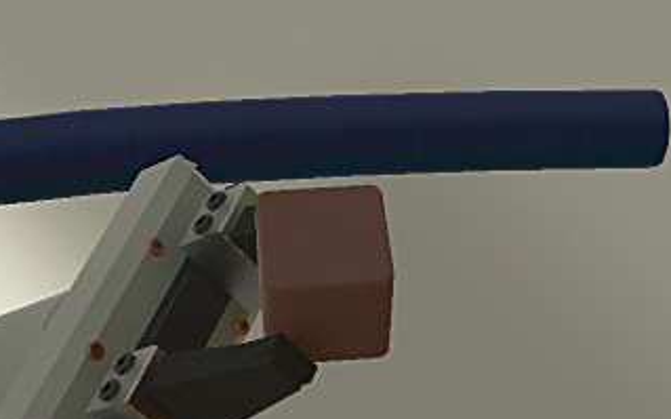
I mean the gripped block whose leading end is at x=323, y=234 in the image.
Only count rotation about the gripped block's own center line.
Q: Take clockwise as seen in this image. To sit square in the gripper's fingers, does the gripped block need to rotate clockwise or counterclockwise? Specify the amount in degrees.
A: 27° clockwise

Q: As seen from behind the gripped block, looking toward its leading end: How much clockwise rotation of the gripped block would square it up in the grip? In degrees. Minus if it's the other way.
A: -27

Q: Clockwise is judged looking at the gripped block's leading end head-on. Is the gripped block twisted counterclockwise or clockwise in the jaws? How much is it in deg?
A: 27° counterclockwise

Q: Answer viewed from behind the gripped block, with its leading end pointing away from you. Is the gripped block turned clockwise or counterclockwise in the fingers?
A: clockwise
